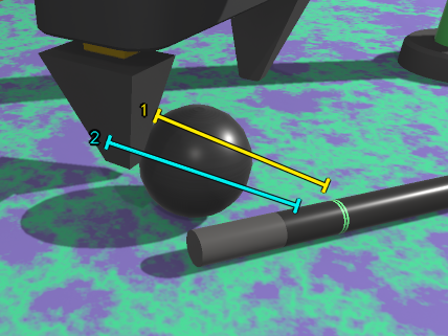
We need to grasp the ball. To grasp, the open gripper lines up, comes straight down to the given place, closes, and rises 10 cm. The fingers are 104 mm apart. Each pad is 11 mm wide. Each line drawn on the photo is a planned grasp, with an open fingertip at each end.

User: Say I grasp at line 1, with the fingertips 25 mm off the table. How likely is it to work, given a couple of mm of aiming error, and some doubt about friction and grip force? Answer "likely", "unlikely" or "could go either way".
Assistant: unlikely
